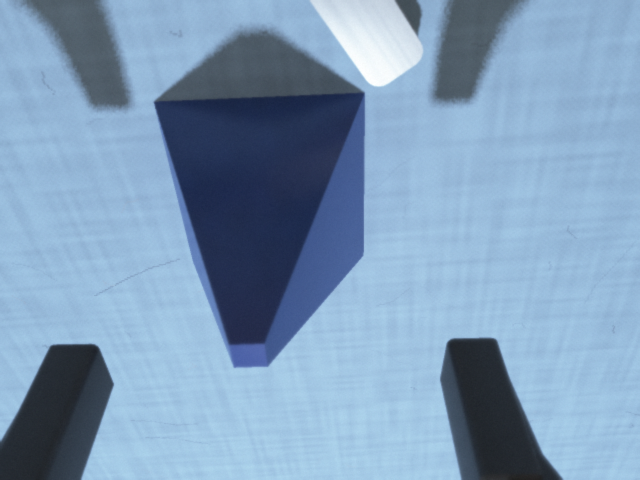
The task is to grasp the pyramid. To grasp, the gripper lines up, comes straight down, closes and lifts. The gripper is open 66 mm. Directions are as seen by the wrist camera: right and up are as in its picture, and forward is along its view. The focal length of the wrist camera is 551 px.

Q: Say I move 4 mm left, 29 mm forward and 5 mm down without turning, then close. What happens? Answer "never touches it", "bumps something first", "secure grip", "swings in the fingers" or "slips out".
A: never touches it

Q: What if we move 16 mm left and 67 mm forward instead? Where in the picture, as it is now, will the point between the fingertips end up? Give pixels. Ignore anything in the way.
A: (241, 315)

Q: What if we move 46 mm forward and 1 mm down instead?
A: (288, 328)

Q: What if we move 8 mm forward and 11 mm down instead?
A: (280, 406)

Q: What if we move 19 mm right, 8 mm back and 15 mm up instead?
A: (377, 291)
